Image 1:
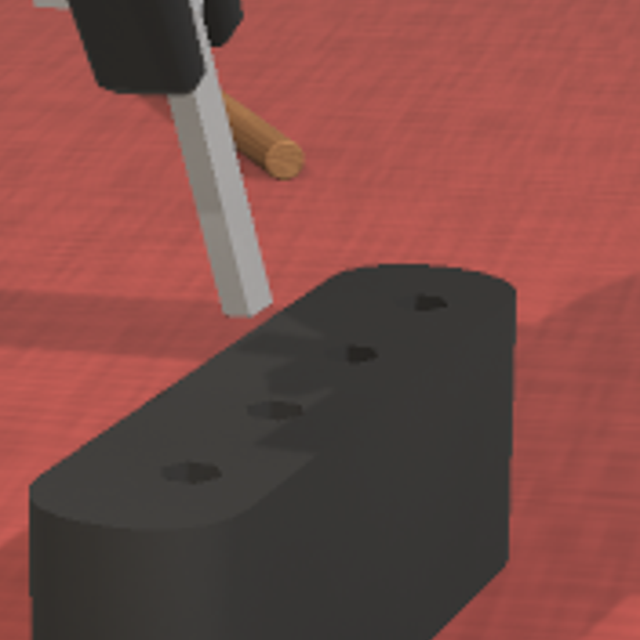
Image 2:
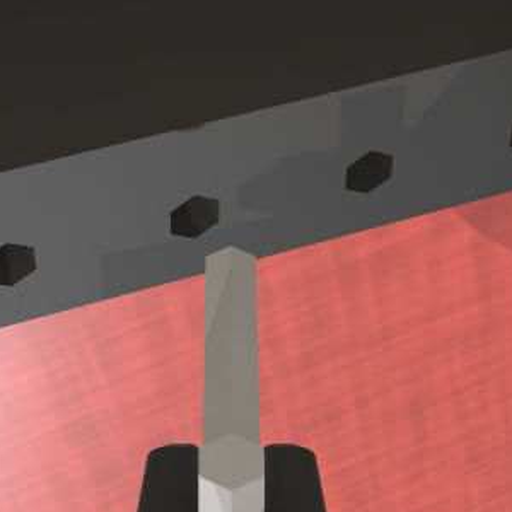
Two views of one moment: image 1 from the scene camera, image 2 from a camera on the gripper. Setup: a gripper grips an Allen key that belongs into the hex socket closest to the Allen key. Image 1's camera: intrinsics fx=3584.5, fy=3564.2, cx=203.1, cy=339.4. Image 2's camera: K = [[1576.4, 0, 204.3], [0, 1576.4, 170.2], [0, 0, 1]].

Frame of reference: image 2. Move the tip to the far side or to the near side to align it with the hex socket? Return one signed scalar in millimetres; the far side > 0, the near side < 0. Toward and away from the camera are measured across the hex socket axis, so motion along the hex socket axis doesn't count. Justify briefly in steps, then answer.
Image 2: tip at (230, 265), hex socket at (194, 217)
Image 1: tip at (246, 303), hex socket at (274, 410)
Let g be the gap along the axis, d the offset away from image 2's camera, and s the offset to the right in image 2
s ≈ 1.0 mm
In image 2 it looks 6.2 mm out along the axis: 0.73 g + 0.68 d = 6.2
In image 1 it looks -3.0 mm across the axis (right is positive): 1.0 d + 0.05 s = -3.0
Solving: g = 11.3 mm, d = -3.0 mm
Answer: 3.0
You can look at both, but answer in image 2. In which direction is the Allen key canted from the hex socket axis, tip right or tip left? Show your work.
Tip at (230, 265)
30 mm back along its center line: (231, 485)
If it were straight, that would be at (348, 483)
The difference has a component of 103.2 px left
At about 10.98 px/mm, that's 103.2 / 10.98 = 9.4 mm
Its tail end leans asin(9.4 / 30) = 18° that way, so its tip points right
Answer: Right
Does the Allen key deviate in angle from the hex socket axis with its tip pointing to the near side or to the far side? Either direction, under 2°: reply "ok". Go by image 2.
Far side
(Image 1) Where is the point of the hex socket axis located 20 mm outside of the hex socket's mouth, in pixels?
(276, 228)
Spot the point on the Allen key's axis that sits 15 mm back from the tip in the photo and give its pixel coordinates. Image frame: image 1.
(217, 186)
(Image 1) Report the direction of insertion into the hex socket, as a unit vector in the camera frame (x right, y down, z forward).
[0.00, 0.95, 0.30]
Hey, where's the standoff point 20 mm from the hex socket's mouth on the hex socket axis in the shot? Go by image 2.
(261, 343)
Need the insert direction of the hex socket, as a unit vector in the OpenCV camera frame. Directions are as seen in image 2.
[-0.35, -0.63, 0.70]
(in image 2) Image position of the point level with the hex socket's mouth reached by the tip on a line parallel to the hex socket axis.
(193, 196)
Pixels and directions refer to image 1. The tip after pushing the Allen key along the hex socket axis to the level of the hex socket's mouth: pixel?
(246, 406)
